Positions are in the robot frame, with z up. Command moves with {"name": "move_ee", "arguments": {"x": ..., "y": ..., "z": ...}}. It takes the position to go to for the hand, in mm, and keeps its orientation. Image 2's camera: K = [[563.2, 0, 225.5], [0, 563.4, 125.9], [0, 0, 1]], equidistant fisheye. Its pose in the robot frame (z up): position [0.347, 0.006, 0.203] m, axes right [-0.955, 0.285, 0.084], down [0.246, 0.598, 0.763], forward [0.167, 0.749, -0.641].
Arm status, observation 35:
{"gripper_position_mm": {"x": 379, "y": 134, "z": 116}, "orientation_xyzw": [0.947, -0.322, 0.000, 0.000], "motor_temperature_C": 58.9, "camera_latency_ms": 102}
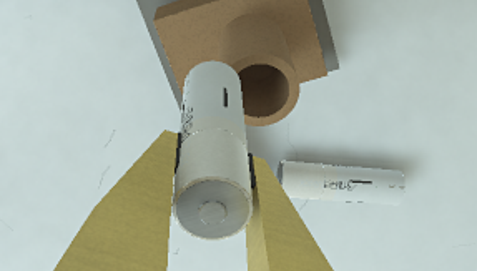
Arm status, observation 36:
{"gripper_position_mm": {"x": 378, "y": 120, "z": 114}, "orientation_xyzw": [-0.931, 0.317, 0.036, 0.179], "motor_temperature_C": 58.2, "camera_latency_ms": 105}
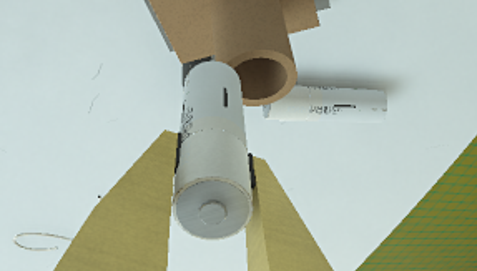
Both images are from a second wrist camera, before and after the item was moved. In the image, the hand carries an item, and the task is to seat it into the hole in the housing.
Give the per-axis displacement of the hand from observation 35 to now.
{"x": -1, "y": -14, "z": -2}

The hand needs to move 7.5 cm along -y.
{"name": "move_ee", "arguments": {"x": 378, "y": 45, "z": 114}}
